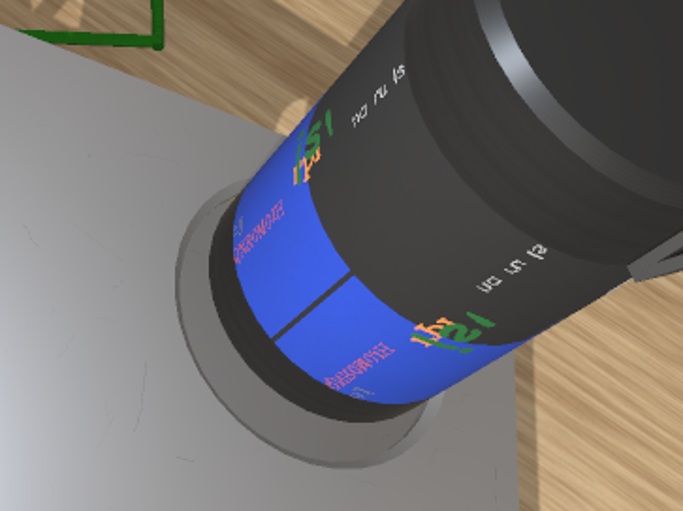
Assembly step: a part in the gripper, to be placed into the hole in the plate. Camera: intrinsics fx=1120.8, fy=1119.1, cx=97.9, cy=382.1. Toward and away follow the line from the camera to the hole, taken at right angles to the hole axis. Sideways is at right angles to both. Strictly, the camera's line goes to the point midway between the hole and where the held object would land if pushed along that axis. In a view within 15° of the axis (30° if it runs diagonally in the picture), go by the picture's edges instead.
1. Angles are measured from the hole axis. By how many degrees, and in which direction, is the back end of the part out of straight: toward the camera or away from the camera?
3°, toward the camera

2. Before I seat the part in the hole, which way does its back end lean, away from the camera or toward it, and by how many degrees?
Toward the camera, by 3 degrees.

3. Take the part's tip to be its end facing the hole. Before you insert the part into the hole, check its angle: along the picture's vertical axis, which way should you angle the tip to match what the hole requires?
Up

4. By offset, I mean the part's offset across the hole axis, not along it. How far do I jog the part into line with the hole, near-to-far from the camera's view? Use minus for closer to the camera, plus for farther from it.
-1.5 mm

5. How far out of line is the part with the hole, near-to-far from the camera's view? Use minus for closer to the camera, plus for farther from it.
+1.5 mm

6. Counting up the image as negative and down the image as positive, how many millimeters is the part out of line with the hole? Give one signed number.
-1.5 mm
